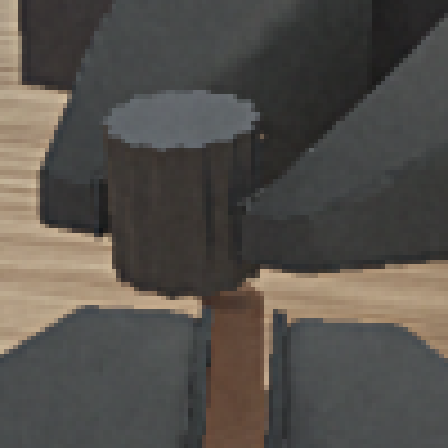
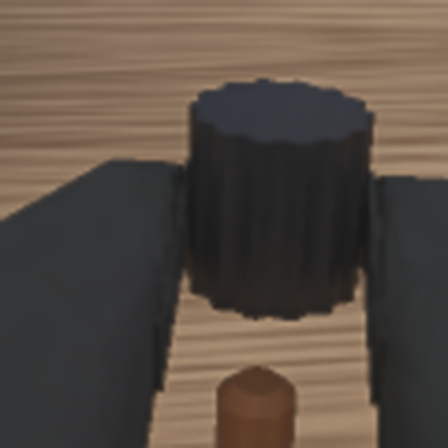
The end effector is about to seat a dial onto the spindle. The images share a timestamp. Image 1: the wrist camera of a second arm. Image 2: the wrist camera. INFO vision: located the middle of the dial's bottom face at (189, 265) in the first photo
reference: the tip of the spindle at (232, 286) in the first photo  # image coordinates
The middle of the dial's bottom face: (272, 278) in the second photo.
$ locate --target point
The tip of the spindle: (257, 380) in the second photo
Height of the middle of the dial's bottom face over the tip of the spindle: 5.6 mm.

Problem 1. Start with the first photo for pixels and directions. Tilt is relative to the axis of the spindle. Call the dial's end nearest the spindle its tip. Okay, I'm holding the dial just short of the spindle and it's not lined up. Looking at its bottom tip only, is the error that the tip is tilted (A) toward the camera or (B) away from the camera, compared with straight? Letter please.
B

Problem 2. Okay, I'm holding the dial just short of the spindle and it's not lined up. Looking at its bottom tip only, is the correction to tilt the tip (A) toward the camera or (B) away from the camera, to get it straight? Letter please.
A

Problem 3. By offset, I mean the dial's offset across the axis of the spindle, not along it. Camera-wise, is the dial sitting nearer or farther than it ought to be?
nearer

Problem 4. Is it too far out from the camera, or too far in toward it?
Too far in toward the camera, 7.1 mm.

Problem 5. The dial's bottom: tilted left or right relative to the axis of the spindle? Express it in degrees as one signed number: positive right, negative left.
2

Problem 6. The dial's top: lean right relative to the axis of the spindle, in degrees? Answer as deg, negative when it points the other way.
-2

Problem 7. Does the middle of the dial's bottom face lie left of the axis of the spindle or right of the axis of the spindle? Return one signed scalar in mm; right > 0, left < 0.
-4.7

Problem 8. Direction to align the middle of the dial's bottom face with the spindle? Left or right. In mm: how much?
4.7 mm right
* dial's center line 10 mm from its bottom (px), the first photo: (184, 179)
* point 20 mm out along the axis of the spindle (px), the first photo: (230, 116)
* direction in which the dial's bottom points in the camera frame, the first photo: [0.03, 0.88, 0.47]
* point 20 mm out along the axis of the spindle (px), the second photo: (268, 183)
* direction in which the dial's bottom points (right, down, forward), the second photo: [-0.06, 0.92, 0.40]
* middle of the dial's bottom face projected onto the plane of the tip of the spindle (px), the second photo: (269, 328)
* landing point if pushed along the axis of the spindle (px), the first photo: (190, 312)
